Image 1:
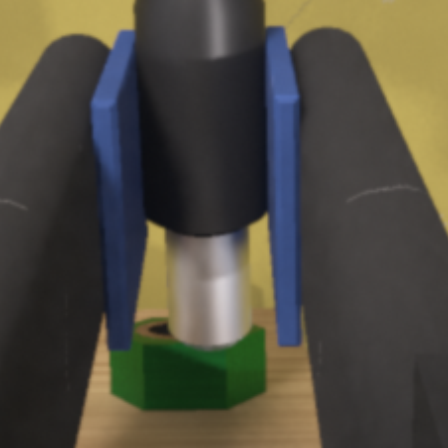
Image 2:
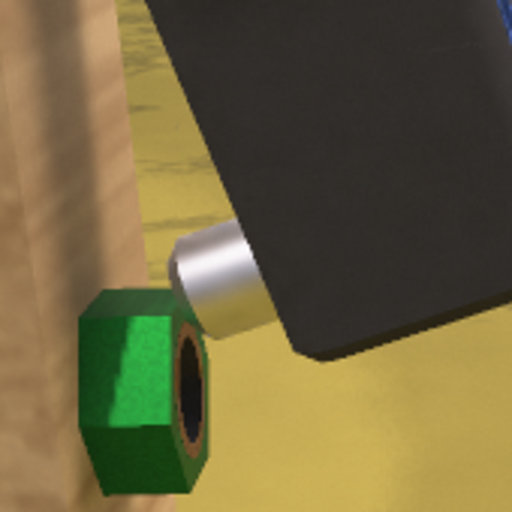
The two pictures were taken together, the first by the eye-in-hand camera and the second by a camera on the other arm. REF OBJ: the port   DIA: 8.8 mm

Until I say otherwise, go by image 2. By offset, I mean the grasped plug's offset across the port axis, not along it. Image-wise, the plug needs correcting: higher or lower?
Lower

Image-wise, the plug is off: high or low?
High

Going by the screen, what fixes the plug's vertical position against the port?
Bring it lower

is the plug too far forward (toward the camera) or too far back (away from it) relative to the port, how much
too far forward, 5.1 mm

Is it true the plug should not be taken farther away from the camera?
No

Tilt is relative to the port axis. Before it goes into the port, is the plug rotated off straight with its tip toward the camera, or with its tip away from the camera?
It's rotated with its tip away from the camera.

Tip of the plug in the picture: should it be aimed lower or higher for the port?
higher
